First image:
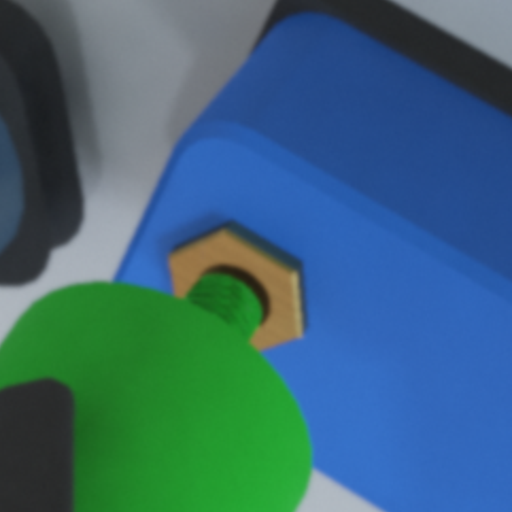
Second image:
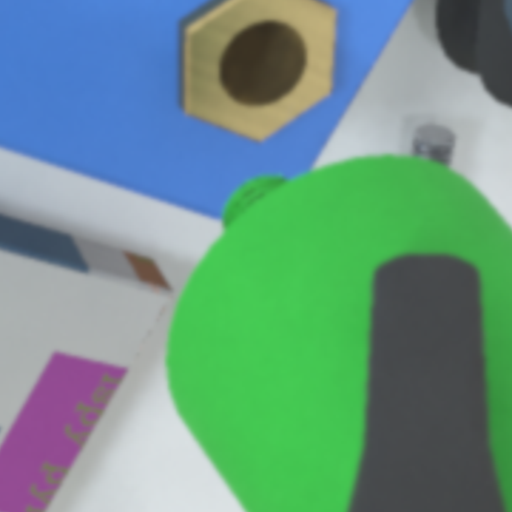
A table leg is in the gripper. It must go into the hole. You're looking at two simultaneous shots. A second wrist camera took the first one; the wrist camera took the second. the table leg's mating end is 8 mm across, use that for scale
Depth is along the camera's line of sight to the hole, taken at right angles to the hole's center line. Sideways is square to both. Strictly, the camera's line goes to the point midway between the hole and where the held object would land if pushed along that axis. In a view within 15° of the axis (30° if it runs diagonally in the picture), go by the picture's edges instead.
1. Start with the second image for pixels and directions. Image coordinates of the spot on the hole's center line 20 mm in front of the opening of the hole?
(353, 161)

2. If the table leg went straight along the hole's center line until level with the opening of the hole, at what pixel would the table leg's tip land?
(212, 147)

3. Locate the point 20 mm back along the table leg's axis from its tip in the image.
(355, 333)

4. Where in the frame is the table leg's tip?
(261, 211)

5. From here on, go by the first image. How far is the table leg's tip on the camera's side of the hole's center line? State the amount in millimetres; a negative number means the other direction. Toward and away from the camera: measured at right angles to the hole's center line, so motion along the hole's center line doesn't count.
9.6

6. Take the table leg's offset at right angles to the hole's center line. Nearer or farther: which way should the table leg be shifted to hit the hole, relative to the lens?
Farther

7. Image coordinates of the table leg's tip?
(225, 305)

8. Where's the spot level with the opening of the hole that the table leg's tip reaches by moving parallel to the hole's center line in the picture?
(268, 240)

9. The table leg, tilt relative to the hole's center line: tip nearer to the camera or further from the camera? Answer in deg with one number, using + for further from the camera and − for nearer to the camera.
0

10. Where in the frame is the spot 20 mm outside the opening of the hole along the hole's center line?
(159, 407)

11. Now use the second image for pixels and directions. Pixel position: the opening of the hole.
(263, 64)

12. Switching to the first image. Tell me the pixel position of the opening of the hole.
(232, 297)
